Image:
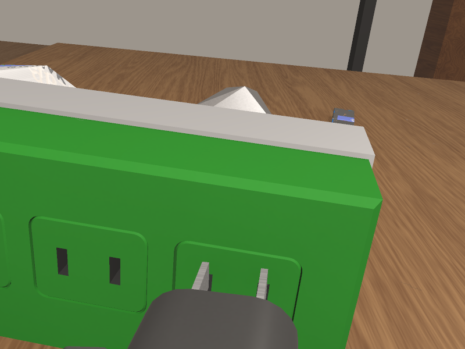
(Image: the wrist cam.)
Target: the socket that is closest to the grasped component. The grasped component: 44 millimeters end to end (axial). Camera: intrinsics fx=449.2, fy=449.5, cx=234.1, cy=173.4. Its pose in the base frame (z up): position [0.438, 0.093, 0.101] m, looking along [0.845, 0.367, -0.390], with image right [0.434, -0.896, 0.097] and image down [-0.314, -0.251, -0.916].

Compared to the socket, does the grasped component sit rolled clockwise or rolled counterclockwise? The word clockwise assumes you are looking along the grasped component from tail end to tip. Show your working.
Across its tip, its midline runs from (202, 273) to (267, 280)
Matched to the socket, that would run from (202, 271) to (267, 282)
So it's rolled about 4° counterclockwise
=> counterclockwise
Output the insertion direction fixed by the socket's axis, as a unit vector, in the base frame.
[0.96, 0.30, 0.00]
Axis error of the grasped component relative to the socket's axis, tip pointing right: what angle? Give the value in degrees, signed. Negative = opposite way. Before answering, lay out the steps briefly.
Tip at (234, 276)
20 mm back along its center line: (218, 341)
If it were straight, that would be at (217, 343)
The difference has a component of 0.0 px left
At about 5.71 px/mm, that's 0.0 / 5.71 = 0.0 mm
Its tail end leans asin(0.0 / 20) = 0° that way
=> 0
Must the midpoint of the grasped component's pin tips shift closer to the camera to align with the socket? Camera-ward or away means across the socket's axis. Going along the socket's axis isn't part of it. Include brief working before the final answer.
Tip at (234, 276), socket at (233, 292)
Gap along the axis ≈ 1.1 mm
Pushed straight in, it lands at (235, 273)
Its miss has a component of 18.2 px closer to the camera
Scale that way ≈ 3.73 px/mm
Offset = 18.2 / 3.73 = 4.9 mm
=> no
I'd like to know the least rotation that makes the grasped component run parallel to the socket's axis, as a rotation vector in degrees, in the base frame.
[0, -1, 0]
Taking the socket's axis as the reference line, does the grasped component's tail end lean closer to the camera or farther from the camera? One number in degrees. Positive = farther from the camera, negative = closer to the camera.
-1
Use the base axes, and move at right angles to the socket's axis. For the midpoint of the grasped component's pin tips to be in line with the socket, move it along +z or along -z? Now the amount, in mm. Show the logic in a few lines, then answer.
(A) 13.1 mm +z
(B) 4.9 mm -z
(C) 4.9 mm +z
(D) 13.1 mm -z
Move right ≈ 0.6 mm, along [0.29, -0.95, -0.11]
Move farther from the camera ≈ 4.9 mm, along [-0.03, 0.10, -0.99]
z: 0.6 × -0.11 + 4.9 × -0.99 = -4.9 mm
=> B
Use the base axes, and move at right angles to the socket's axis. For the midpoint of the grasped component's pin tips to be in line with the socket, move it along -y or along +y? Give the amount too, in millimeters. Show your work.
Move right ≈ 0.6 mm, along [0.29, -0.95, -0.11]
Move farther from the camera ≈ 4.9 mm, along [-0.03, 0.10, -0.99]
y: 0.6 × -0.95 + 4.9 × 0.1 = -0.1 mm
=> -y, 0.1 mm
